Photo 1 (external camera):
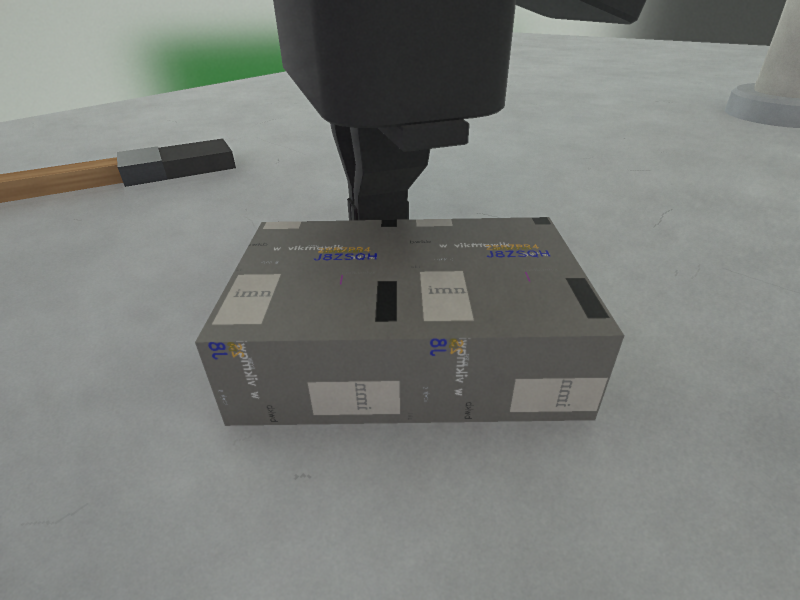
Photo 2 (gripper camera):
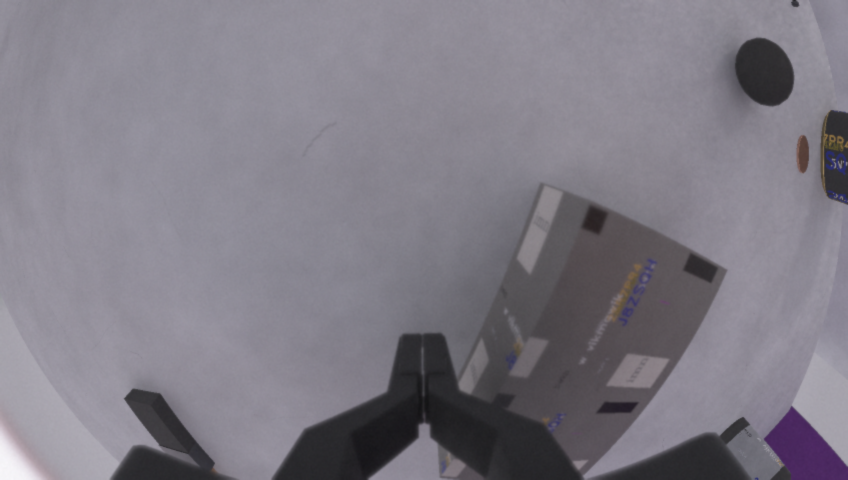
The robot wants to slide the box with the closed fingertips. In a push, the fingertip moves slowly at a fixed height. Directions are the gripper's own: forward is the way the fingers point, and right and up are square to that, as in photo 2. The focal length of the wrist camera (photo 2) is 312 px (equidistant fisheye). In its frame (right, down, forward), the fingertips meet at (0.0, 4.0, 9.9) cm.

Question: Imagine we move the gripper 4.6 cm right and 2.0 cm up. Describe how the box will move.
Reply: It slides, and turns clockwise by about 20° (seen from above).
